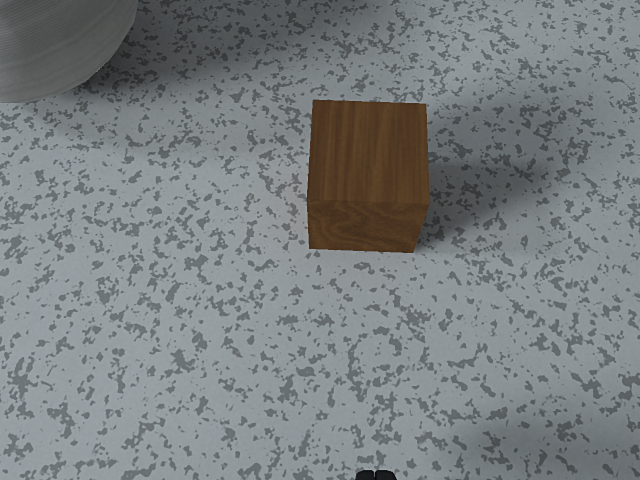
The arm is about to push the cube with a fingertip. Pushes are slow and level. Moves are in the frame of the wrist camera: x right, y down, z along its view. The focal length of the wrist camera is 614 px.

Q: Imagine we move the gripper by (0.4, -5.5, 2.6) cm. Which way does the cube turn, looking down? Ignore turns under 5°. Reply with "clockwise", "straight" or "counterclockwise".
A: counterclockwise
